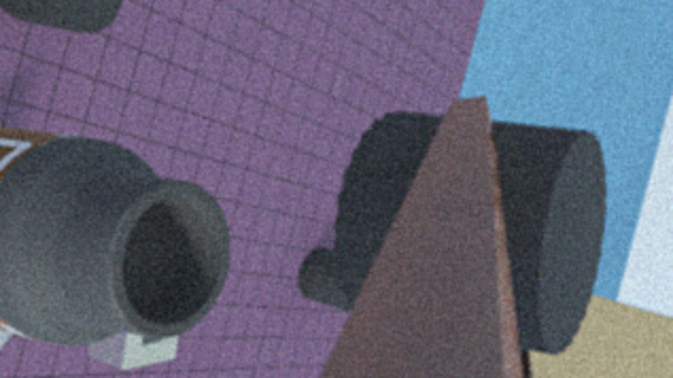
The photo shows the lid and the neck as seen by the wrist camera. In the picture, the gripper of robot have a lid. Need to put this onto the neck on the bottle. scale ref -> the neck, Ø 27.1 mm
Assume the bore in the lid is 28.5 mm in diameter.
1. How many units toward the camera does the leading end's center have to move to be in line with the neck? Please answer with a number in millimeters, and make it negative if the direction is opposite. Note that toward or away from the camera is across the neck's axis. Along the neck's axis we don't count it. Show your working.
Leading end at [389, 215], neck at [175, 260]
Gap along the axis ≈ 37.8 mm
Pushed straight on, it lands at [206, 187]
Its miss has a component of 16.9 px away from the camera
Scale that way ≈ 4.33 px/mm
Offset = 16.9 / 4.33 = 3.9 mm
Answer: 3.9

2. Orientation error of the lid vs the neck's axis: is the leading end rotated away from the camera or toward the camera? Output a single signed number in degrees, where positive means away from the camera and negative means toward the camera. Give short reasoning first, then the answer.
If it were straight, the lid would be seen about 57° from end-on
It's seen about 63° from end-on
Its tail end leans 63 - 57 = 6° away from the camera, so its leading end points toward the camera
Answer: -6

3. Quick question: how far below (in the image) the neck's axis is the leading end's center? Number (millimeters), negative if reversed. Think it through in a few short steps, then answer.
Leading end at [389, 215], neck at [175, 260]
Gap along the axis ≈ 37.8 mm
Pushed straight on, it lands at [206, 187]
Its miss has a component of 77.5 px up in the image
Scale that way ≈ 5.86 px/mm
Offset = 77.5 / 5.86 = 13.2 mm
Answer: -13.2
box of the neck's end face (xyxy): [112, 184, 230, 336]
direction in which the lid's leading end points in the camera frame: [-0.92, -0.15, 0.35]
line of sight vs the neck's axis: 45 deg
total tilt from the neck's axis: 6 deg
